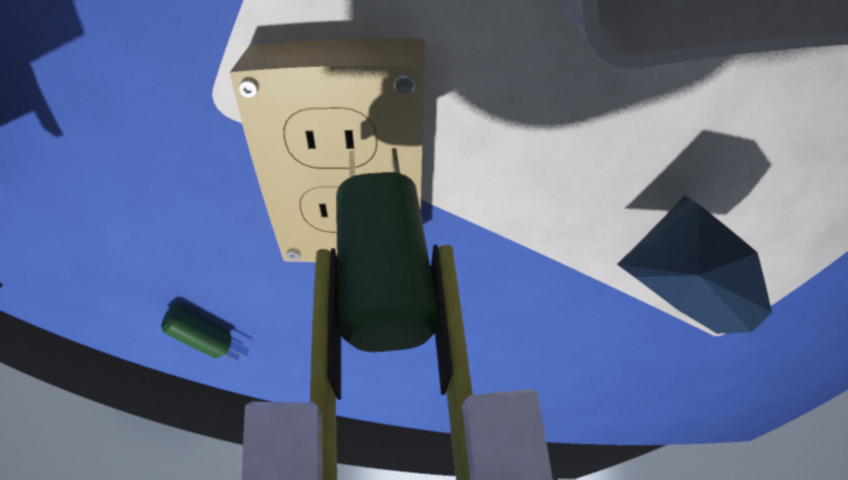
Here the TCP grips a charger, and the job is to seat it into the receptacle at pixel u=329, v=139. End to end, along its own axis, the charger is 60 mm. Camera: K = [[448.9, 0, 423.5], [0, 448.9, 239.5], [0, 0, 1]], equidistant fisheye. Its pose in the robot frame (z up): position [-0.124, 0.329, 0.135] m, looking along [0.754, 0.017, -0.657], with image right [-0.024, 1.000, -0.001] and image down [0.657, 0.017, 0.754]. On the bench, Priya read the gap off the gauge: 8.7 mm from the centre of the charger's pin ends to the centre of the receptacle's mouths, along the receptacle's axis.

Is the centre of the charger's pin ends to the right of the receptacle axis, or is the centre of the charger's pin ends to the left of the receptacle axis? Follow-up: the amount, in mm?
Right, 14.2 mm

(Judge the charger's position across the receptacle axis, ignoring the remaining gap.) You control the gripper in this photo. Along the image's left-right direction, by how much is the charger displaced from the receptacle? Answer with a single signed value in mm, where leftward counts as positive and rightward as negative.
-14.2 mm

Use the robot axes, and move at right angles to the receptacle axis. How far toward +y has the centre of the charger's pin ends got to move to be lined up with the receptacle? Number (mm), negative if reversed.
-14.6

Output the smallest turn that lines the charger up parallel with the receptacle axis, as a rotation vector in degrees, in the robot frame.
[8, -3, 0]

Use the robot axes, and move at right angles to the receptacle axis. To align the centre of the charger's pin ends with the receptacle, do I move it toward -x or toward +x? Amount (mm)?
0.0 mm

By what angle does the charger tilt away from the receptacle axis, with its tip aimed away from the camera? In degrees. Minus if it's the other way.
-1

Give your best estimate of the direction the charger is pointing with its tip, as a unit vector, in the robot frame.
[-0.05, -0.14, -0.99]

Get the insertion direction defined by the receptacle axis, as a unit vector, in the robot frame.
[0.00, 0.00, -1.00]

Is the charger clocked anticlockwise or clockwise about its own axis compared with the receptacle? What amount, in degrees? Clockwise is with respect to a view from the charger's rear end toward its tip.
Clockwise, 1°

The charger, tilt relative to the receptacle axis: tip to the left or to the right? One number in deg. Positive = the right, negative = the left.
-8

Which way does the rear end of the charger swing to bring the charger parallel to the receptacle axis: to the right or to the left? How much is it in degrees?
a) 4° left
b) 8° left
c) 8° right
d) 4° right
b

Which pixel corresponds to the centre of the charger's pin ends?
(373, 156)

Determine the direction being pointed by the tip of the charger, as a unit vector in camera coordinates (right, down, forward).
[-0.14, -0.78, 0.61]

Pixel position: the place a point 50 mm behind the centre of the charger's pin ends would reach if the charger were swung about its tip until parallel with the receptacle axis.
(355, 295)

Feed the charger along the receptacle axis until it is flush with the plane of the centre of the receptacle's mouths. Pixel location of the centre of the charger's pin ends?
(375, 139)
